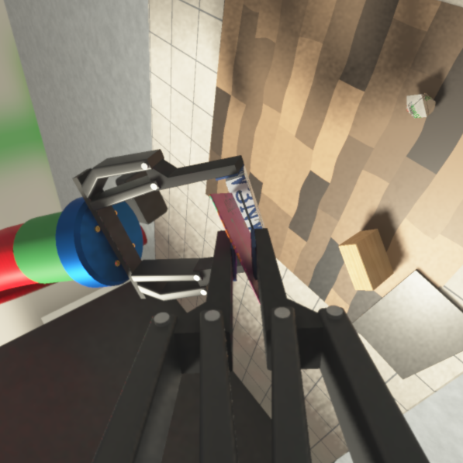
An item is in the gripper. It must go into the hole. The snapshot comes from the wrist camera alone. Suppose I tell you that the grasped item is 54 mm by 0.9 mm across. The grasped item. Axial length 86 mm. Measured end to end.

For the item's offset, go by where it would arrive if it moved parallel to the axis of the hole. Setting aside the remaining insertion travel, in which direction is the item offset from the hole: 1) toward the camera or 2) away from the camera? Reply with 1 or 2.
1

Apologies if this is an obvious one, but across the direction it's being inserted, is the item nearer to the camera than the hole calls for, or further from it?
nearer

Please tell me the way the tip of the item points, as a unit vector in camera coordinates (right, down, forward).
[0.11, -0.11, 0.99]

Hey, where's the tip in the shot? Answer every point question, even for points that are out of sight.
[249, 231]

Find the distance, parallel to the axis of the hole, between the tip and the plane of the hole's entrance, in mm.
10.0 mm

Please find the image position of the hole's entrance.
[252, 227]

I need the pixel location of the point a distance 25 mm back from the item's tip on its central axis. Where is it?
[246, 236]

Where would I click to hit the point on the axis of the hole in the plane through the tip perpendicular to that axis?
[253, 234]

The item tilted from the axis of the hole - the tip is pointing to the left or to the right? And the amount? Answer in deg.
Right, 3.2°

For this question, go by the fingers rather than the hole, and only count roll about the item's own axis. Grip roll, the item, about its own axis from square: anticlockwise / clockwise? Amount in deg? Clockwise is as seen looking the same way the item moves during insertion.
Anticlockwise, 21.6°

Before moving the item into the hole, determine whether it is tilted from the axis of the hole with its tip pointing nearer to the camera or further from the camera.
Further

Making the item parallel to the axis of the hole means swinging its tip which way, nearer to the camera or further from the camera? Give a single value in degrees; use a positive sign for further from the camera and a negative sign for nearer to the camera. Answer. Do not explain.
-21.8

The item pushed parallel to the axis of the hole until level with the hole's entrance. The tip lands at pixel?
[248, 224]

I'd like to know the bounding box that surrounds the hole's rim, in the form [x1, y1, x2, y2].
[238, 191, 264, 259]

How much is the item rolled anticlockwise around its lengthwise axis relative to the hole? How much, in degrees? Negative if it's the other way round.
7.1

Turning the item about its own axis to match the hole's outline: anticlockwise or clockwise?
Clockwise

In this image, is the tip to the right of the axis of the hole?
No

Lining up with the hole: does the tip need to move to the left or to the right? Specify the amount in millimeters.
Right, 2.4 mm

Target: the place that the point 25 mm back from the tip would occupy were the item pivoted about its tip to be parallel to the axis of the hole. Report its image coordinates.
[251, 251]

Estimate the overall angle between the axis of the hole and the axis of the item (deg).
22.0°
